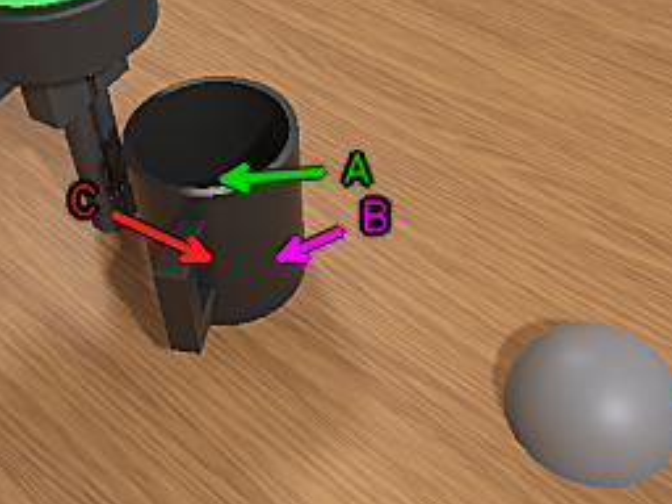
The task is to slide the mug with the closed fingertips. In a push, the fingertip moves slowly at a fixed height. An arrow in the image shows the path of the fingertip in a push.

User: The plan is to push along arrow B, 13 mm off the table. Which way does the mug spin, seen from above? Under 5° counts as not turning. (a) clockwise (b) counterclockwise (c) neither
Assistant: a
